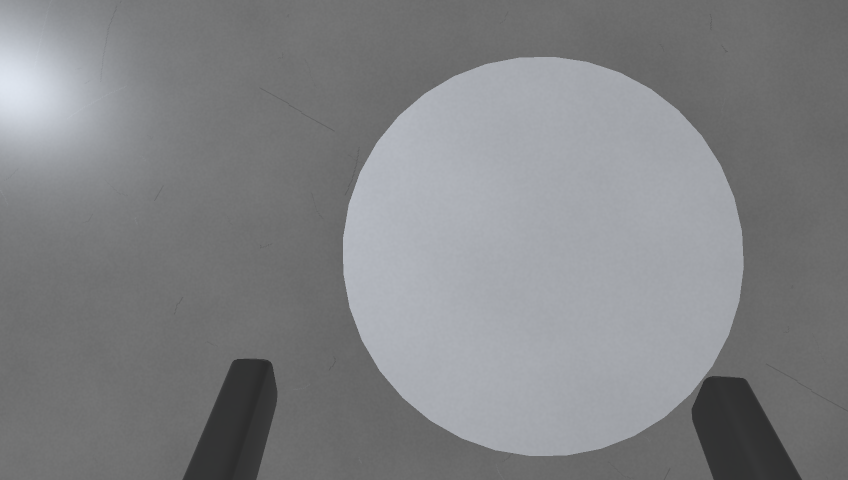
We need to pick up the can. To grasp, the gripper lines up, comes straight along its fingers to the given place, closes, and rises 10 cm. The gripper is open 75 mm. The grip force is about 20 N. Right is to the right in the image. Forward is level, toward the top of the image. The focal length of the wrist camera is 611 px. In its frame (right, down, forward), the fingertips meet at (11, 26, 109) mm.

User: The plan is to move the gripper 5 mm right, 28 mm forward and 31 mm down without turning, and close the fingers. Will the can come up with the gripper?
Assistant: No.

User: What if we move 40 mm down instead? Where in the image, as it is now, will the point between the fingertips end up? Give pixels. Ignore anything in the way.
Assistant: (471, 358)

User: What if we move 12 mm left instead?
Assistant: (418, 387)

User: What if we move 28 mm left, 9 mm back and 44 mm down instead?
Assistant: (356, 390)
